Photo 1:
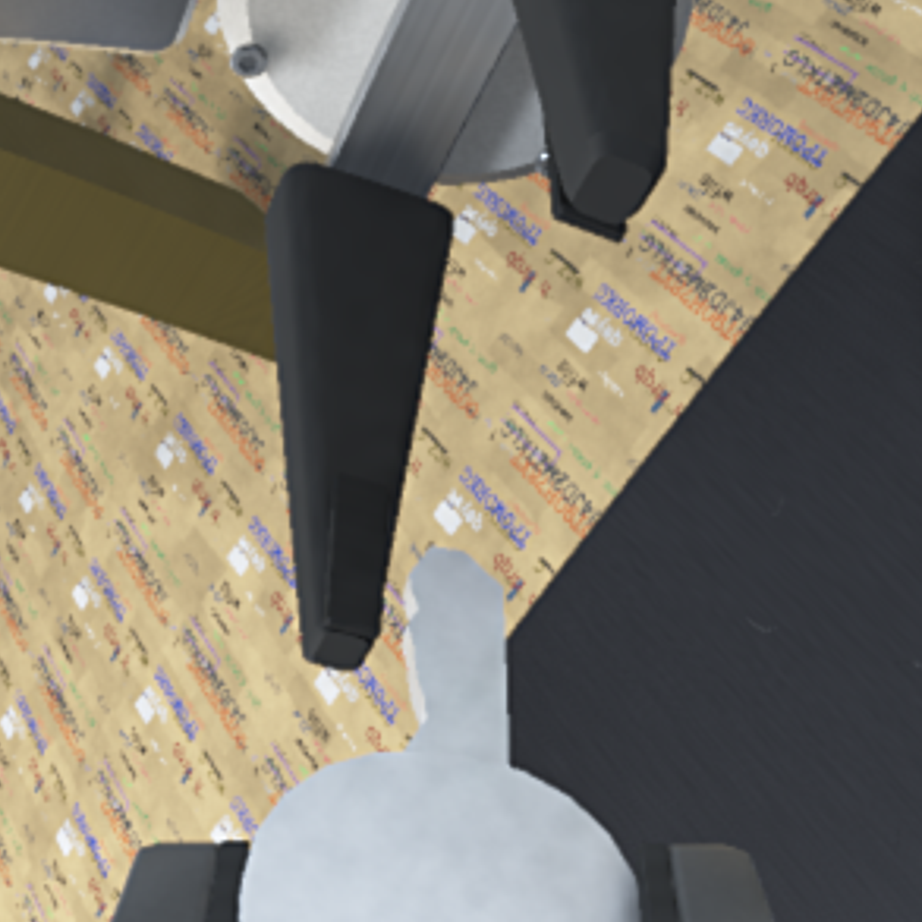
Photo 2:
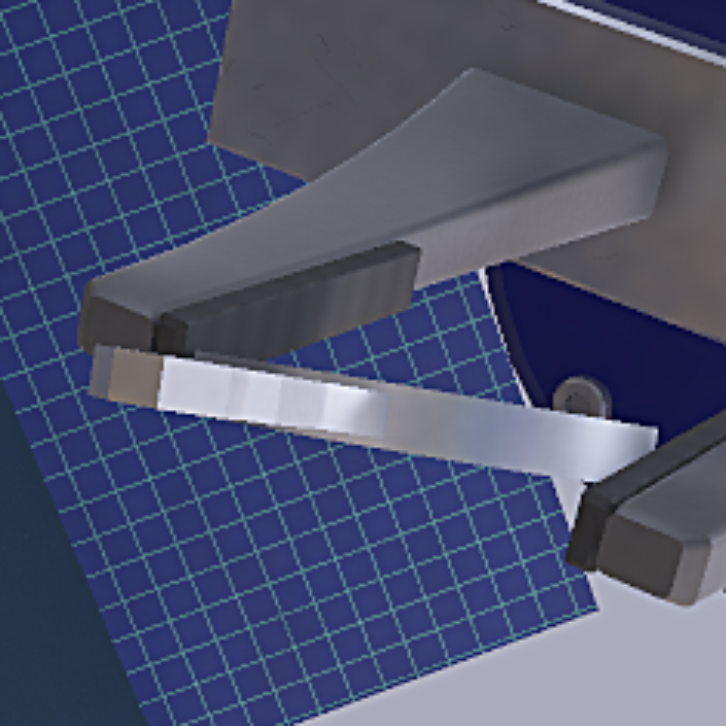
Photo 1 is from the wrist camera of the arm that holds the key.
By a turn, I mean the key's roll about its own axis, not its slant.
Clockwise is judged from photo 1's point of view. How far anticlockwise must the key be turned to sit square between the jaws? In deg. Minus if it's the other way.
12
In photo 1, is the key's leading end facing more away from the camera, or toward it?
away
